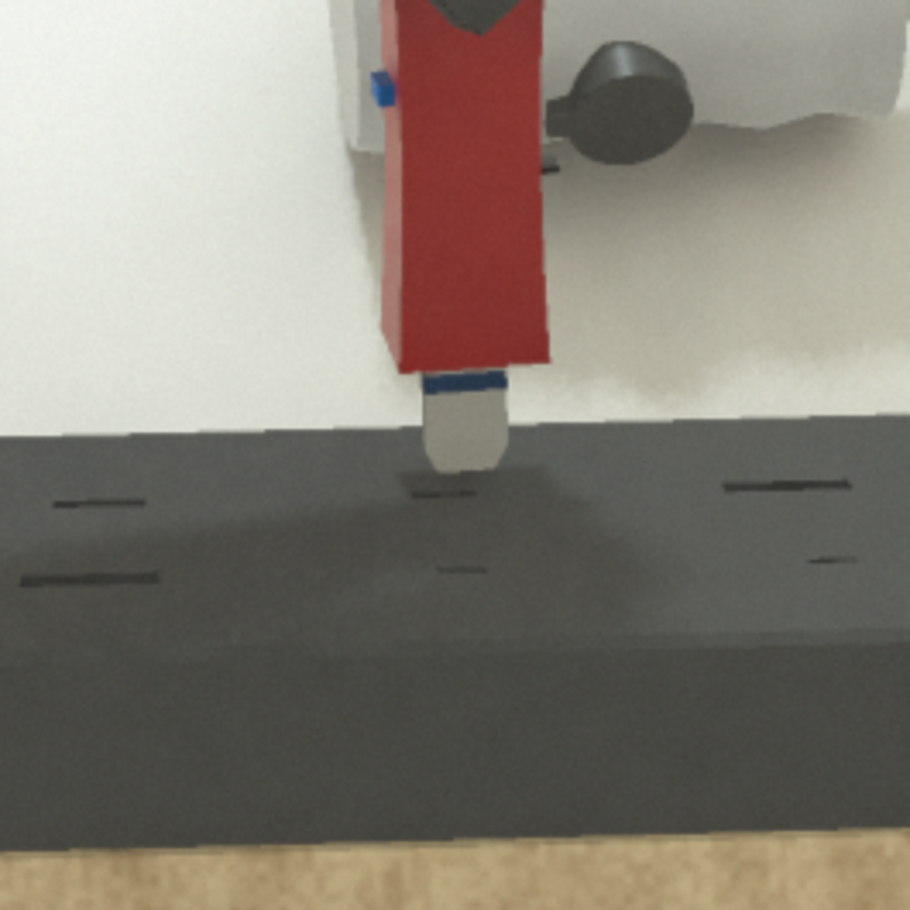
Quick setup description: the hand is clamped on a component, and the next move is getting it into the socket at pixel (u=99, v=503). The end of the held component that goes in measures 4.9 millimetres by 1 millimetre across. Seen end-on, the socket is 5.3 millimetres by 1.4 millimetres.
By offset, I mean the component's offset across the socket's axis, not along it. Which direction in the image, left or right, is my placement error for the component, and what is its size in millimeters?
Right, 21.5 mm
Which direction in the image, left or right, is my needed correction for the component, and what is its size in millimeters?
Left, 21.5 mm
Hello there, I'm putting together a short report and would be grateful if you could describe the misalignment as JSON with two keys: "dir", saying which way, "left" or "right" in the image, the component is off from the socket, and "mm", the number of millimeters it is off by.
{"dir": "right", "mm": 21.5}
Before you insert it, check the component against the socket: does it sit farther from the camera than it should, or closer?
Farther
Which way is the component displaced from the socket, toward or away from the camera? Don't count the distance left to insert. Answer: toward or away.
away
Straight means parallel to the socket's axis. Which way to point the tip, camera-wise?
Toward the camera.
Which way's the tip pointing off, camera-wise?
Away from the camera.
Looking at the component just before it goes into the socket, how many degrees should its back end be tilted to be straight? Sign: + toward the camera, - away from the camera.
-5.7°
